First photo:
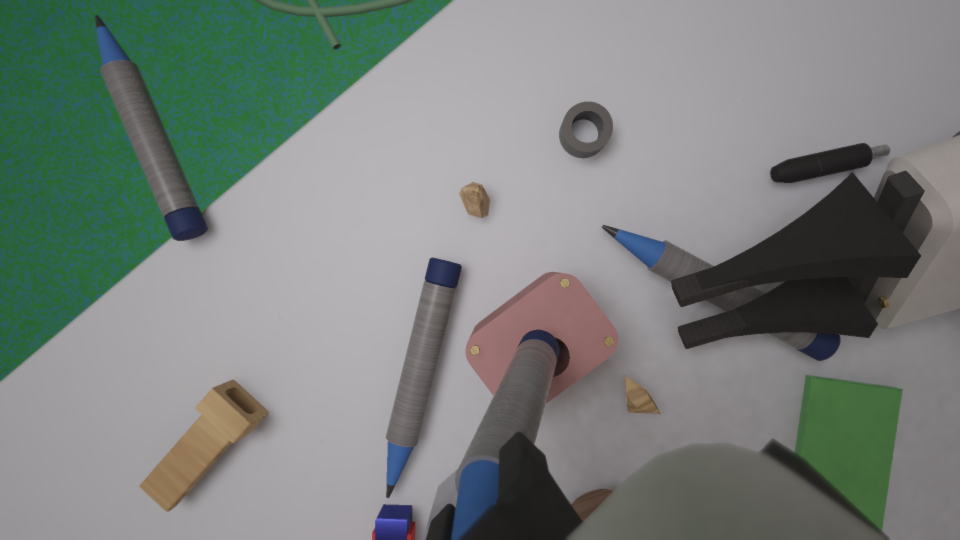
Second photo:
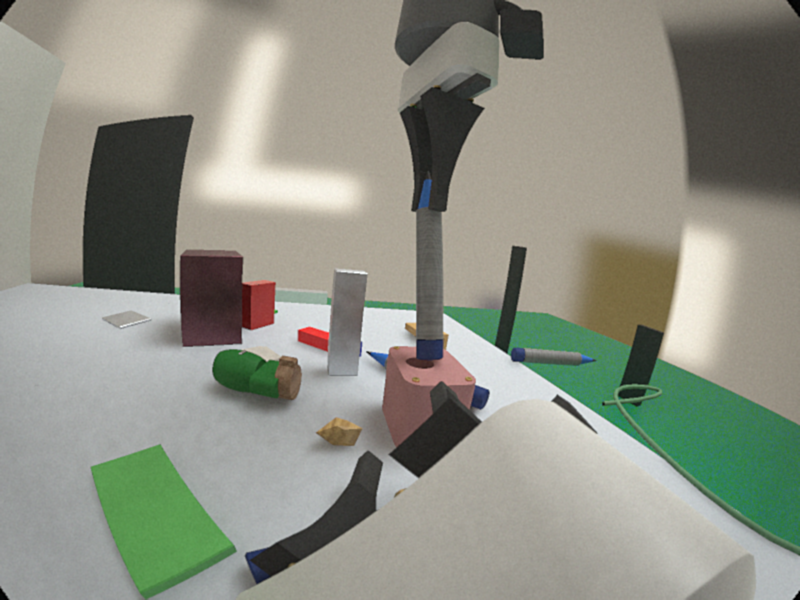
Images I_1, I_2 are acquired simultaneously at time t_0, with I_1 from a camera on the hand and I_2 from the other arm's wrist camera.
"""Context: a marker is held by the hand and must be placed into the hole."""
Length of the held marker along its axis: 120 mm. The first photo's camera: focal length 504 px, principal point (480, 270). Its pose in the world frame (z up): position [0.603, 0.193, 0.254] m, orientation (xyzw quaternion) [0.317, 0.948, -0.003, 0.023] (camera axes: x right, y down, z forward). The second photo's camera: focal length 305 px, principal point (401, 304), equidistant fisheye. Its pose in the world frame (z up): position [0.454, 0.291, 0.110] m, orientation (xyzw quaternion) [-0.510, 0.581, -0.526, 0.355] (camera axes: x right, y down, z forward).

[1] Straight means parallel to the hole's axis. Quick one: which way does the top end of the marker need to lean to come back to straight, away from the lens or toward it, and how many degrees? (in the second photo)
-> Toward the lens, 15°
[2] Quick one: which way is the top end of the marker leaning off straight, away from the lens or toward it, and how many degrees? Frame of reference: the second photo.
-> Away from the lens, 15°
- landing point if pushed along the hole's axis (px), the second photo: (429, 362)
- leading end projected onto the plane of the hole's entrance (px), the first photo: (539, 346)
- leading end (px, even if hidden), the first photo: (539, 347)
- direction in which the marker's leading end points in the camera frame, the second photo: [-0.01, 1.00, -0.08]
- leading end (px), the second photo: (429, 359)
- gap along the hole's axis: 2 mm
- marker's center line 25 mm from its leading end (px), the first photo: (530, 373)
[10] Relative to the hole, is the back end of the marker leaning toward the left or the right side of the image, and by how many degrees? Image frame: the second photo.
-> Toward the left side, 9 degrees
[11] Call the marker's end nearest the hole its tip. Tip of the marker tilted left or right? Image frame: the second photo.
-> Right
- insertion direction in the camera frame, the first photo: [0.05, -0.01, 1.00]
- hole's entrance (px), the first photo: (549, 356)
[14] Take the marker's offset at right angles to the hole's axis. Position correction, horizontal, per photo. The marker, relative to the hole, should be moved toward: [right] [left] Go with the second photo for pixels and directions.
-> Left
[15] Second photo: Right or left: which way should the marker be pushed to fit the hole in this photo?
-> It should be pushed to the left.
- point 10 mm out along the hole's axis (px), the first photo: (551, 361)
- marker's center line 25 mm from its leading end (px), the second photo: (429, 316)
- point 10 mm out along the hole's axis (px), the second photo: (422, 346)
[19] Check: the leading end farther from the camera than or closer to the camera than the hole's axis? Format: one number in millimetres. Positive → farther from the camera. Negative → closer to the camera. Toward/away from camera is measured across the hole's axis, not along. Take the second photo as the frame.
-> +3
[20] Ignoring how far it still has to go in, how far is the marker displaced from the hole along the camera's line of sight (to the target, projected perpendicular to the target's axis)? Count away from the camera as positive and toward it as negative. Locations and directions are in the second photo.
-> +3 mm
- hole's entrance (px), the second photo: (420, 362)
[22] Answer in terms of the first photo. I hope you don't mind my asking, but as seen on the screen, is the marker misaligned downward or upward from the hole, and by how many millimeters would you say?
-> Upward, 4 mm
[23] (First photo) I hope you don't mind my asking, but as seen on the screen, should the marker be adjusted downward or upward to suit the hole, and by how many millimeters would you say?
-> Downward, 4 mm
